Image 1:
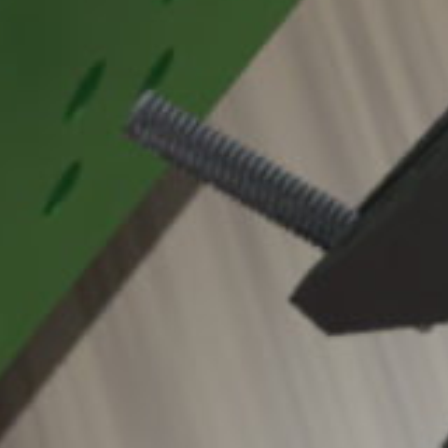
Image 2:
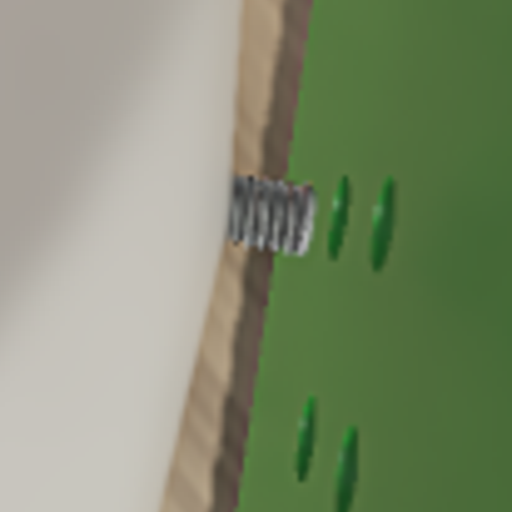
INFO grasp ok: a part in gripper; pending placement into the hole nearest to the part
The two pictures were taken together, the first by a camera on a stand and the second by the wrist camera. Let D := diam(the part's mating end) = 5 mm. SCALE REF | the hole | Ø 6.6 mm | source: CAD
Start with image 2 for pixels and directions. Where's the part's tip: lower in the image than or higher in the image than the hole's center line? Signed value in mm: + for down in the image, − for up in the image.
0

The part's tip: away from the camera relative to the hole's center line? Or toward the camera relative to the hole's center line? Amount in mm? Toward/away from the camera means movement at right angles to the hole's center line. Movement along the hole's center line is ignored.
Toward, 1 mm

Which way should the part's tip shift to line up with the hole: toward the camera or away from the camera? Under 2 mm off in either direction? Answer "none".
none
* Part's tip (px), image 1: (136, 113)
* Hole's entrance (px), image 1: (84, 91)
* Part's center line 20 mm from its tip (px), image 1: (330, 225)
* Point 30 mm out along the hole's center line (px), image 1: (373, 261)
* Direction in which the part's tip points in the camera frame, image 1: [-0.81, -0.52, 0.28]
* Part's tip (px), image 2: (307, 219)
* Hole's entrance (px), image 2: (383, 224)
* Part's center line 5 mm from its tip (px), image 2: (233, 208)
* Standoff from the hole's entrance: 5 mm
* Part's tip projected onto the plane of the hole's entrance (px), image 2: (383, 232)
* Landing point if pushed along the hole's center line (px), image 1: (88, 85)

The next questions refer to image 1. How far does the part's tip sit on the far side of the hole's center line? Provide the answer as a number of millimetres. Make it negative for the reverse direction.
0
